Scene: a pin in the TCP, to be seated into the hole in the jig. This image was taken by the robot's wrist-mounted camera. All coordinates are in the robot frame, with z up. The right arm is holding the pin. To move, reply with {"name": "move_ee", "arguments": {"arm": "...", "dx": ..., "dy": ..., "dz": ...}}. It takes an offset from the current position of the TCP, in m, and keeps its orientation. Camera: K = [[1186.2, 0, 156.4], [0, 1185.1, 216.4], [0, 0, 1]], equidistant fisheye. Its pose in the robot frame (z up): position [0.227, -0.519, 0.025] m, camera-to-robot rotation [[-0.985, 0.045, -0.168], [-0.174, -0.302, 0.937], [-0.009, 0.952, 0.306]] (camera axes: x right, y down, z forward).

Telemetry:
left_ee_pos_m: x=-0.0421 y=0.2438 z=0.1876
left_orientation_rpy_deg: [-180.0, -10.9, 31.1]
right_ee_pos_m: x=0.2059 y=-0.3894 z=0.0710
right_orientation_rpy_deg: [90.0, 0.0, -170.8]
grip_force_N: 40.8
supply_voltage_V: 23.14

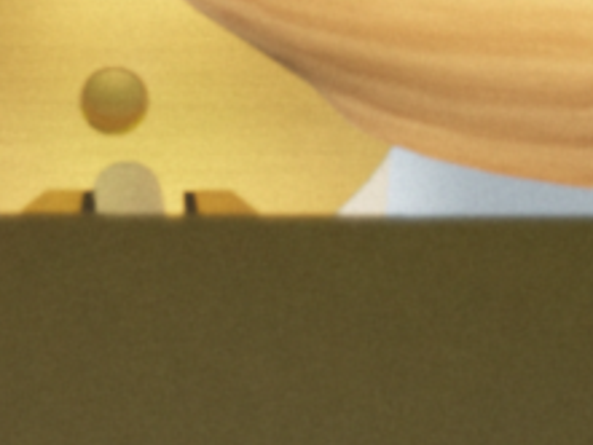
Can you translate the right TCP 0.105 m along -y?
{"name": "move_ee", "arguments": {"arm": "right", "dx": 0.0000, "dy": -0.1050, "dz": 0.0000}}

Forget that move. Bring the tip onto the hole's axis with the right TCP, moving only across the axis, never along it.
{"name": "move_ee", "arguments": {"arm": "right", "dx": 0.0026, "dy": 0.0004, "dz": -0.0039}}
